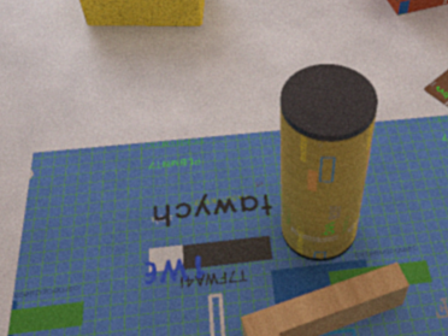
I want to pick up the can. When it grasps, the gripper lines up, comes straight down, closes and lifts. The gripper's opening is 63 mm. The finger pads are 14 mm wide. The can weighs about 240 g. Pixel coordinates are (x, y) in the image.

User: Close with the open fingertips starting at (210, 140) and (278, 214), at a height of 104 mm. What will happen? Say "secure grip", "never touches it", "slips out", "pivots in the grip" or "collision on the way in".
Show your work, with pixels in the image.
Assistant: Way in: clear.
Between the pads: nothing. They close 22 mm to the side of it.
Answer: never touches it
